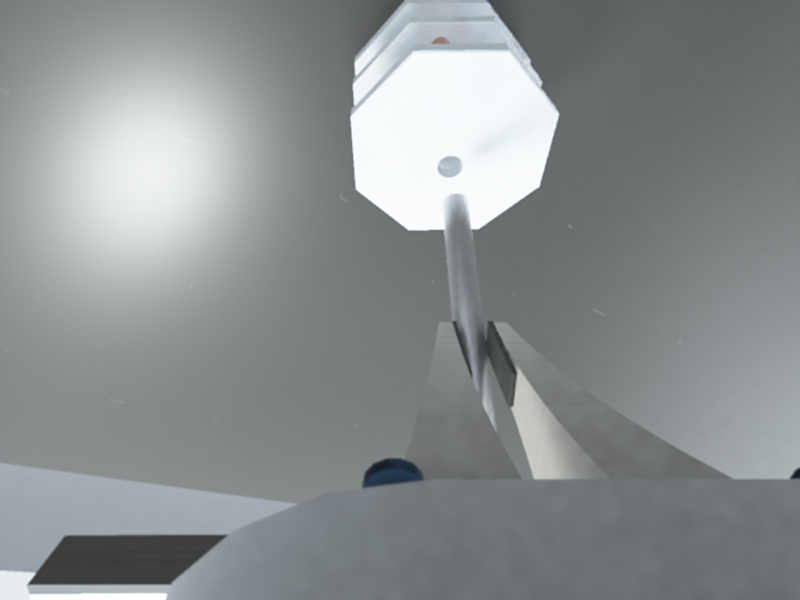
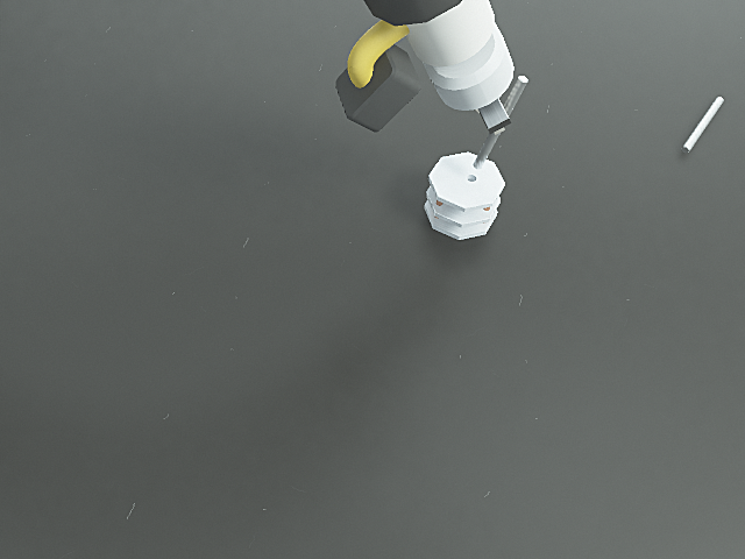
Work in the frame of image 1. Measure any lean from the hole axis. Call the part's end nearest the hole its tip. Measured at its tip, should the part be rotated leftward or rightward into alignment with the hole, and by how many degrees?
Leftward, 3°
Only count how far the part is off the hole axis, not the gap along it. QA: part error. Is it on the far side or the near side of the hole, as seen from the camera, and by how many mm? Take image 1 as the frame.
Far side, 2 mm
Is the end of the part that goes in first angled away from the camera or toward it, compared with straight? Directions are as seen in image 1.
toward
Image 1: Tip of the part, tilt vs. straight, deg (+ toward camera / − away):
15°
